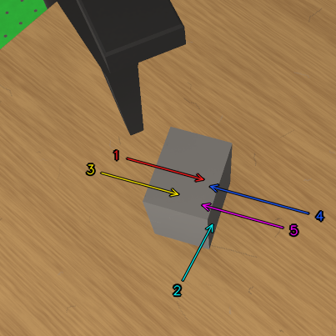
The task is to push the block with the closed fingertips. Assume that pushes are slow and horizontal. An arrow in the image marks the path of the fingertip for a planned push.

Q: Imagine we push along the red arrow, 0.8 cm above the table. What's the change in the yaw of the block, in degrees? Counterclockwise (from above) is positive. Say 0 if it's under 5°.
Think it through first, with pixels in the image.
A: The push goes from (127, 158) to (203, 179).
In the image, it goes mostly right.
The center of mass is at (190, 191). Projected to the push's height, it's at (192, 202).
The push's line passes above the center of mass.
Pushing right, above the center of mass, turns it clockwise.
Answer: -49
